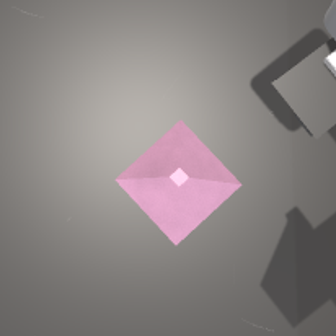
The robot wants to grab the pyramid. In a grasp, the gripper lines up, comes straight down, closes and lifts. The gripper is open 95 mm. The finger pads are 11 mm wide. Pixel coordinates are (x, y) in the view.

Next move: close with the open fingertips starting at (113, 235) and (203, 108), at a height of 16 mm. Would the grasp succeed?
No.
